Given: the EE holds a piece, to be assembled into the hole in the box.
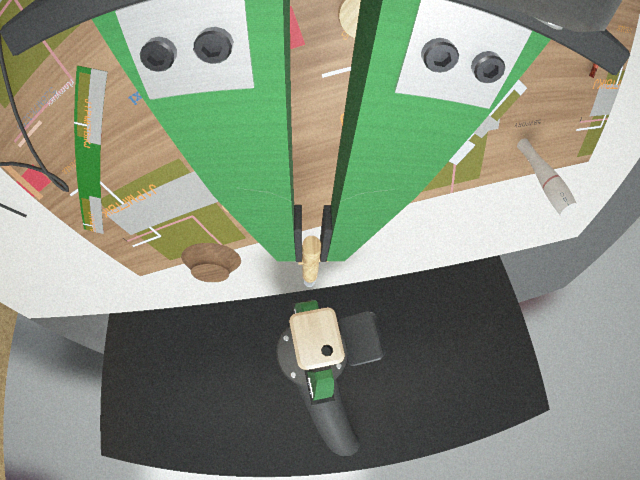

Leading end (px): (309, 281)
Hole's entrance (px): (327, 350)
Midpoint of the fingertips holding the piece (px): (310, 251)
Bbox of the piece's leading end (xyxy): [304, 276, 314, 287]
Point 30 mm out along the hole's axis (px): (332, 345)
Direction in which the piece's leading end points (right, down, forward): [-0.06, 0.38, 0.92]
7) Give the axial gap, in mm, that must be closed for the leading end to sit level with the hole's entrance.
Can't tell exactly when looking along the axis: probably 0 to 5 mm. A look from the side would settle it.
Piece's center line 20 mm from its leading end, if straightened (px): (310, 268)
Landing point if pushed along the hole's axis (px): (309, 281)
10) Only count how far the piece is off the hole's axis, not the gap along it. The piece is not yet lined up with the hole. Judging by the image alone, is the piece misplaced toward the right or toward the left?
Toward the left
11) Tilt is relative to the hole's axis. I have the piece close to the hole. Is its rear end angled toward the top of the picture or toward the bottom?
Bottom
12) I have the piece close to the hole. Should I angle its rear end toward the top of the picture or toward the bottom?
Top
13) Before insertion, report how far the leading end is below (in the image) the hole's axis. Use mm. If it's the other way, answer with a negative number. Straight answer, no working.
-34.8
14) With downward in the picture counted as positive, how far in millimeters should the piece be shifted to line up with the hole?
+34.8 mm
